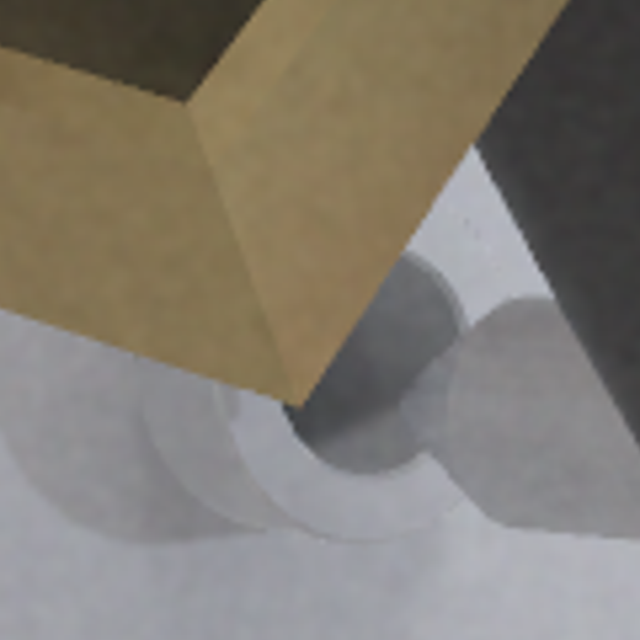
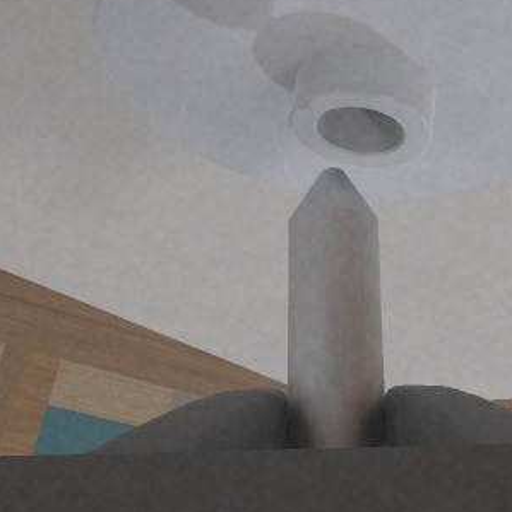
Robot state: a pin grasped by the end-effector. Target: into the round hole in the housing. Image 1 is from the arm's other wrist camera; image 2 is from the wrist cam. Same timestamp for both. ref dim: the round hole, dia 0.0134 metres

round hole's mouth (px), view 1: (376,363)
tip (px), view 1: (419,405)
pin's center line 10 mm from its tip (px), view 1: (557,415)
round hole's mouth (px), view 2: (359,132)
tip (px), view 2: (332,171)
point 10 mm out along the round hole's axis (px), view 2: (351,190)
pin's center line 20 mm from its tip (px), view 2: (334,305)
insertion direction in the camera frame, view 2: [0.13, -0.87, 0.48]
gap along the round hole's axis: 8 mm
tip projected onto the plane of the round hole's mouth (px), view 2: (339,128)
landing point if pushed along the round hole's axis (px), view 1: (340,394)
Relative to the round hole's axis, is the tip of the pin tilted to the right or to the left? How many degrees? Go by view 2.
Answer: left, 9.2°
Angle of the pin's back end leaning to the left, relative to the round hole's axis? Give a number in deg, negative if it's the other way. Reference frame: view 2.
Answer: -9.2
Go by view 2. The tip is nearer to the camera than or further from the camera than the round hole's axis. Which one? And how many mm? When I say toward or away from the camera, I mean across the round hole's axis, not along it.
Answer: 0 mm
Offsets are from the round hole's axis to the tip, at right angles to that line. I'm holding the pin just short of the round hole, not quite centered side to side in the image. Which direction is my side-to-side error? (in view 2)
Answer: Leftward.
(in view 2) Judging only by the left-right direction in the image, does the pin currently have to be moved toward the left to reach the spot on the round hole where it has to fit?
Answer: No
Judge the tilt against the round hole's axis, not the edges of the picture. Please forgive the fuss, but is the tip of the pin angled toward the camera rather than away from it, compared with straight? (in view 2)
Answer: Yes
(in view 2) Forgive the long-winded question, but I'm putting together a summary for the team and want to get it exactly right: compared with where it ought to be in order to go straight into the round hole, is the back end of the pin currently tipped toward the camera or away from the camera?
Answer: Away
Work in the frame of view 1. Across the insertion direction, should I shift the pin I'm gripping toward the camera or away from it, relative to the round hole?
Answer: I should shift it away from the camera.
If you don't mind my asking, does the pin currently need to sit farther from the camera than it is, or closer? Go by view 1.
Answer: farther
